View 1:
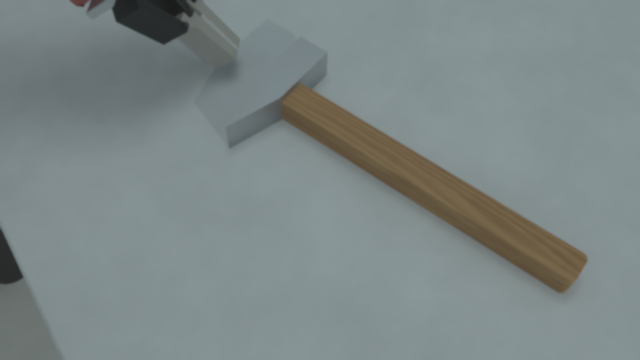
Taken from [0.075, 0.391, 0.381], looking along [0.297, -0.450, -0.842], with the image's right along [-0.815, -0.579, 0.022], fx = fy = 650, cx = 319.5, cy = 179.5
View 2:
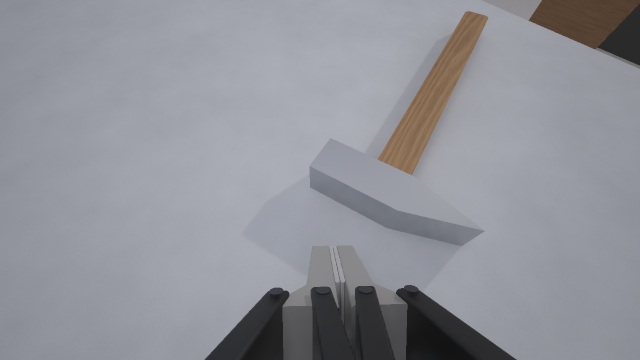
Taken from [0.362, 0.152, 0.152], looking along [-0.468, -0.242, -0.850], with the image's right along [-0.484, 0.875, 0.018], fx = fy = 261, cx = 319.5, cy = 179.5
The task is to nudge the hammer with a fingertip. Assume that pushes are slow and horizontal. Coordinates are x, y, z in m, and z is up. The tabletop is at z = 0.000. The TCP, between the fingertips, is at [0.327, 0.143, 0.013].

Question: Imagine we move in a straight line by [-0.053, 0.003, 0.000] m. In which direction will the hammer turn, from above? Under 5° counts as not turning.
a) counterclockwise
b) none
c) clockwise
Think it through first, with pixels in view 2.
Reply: The push goes from [332, 265] to [377, 190].
In view 2, it goes mostly up.
The center of mass is at [386, 172].
The push's line passes through the center of mass.
Pushing up, through the center of mass, slides it with almost no turn.
Answer: b

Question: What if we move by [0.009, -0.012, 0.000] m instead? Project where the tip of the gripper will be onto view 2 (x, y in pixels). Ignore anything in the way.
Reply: [303, 268]

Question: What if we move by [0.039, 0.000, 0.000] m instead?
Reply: [293, 341]
